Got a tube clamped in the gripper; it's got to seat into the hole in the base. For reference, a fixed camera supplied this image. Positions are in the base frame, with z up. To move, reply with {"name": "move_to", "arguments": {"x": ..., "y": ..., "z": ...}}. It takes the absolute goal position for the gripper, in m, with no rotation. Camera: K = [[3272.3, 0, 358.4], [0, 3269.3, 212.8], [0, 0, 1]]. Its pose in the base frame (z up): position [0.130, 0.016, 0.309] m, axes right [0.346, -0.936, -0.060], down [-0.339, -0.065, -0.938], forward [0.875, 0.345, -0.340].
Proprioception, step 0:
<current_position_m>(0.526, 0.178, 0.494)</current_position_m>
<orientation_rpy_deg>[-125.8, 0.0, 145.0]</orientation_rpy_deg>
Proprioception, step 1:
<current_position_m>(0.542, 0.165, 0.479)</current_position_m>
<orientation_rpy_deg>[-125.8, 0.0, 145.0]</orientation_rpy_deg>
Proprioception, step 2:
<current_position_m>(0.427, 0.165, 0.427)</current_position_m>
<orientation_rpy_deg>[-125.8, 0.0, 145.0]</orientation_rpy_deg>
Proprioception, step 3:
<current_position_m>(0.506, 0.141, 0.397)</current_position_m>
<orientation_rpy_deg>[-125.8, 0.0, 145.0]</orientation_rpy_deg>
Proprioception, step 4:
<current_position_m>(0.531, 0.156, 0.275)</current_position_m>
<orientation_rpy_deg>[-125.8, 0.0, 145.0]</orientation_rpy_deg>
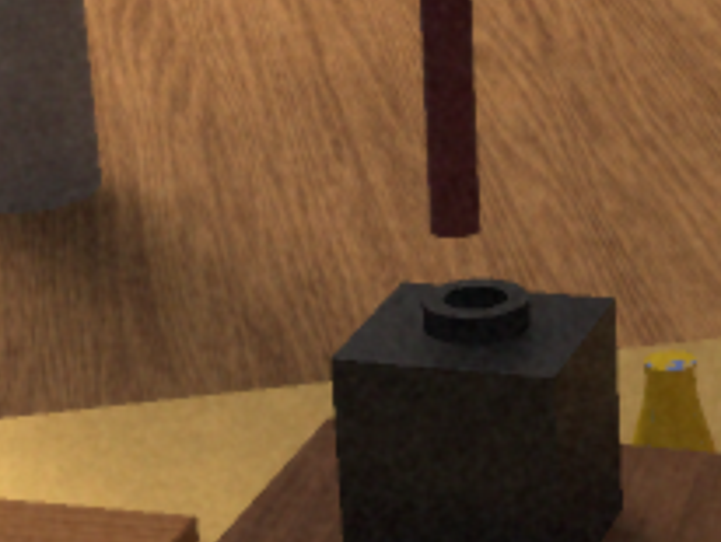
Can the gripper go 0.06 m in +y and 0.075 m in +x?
{"name": "move_to", "arguments": {"x": 0.606, "y": 0.216, "z": 0.275}}

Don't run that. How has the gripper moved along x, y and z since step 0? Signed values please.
(0.005, -0.022, -0.219)
